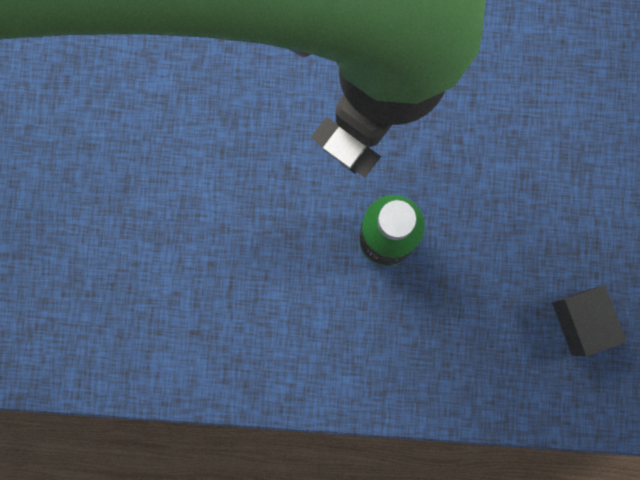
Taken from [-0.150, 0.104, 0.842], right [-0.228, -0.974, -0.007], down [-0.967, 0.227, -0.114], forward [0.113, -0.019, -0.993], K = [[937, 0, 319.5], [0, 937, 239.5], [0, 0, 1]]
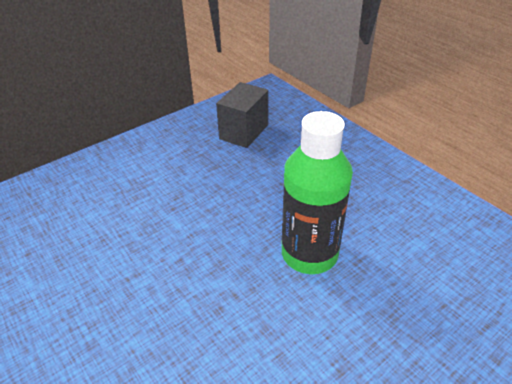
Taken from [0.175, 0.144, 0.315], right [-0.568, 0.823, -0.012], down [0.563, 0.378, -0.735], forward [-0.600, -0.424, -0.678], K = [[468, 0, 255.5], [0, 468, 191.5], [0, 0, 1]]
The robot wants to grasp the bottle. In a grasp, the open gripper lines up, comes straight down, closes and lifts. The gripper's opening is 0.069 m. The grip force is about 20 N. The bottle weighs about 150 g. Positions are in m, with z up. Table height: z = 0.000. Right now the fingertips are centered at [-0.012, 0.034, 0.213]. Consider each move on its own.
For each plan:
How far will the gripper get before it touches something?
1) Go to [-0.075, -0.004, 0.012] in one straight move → About 0.085 m
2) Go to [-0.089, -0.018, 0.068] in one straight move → About 0.094 m
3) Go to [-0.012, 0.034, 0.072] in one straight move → All the way
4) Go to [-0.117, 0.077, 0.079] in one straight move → About 0.105 m
